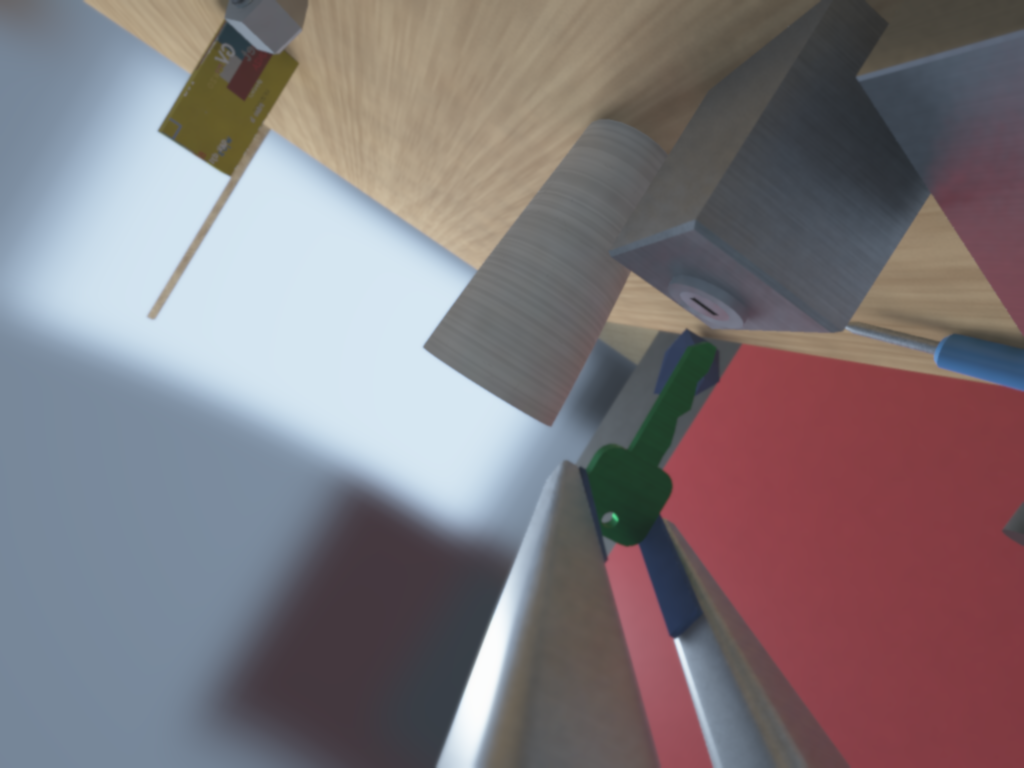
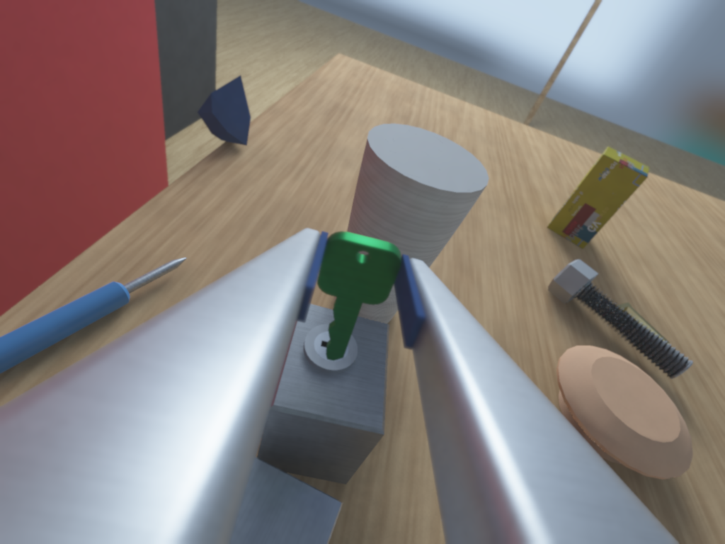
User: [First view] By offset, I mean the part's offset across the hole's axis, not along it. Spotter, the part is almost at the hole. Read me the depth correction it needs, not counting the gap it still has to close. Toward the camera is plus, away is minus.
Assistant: -11 mm
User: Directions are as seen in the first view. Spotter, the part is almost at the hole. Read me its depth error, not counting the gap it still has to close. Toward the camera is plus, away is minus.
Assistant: +11 mm
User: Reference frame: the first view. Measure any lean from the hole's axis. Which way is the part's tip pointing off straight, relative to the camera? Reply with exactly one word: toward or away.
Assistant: toward
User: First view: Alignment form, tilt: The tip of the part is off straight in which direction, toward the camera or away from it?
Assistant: The tip is off straight by 2° toward the camera.
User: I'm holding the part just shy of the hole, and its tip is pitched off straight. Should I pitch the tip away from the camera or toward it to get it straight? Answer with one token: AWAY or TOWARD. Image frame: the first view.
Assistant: AWAY
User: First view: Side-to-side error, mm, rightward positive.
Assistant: 6 mm
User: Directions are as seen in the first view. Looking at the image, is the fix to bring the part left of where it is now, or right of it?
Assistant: The fix is to bring it left.
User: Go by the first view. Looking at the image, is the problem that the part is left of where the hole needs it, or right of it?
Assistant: It's right of it.
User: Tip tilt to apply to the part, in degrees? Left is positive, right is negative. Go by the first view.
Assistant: -2°
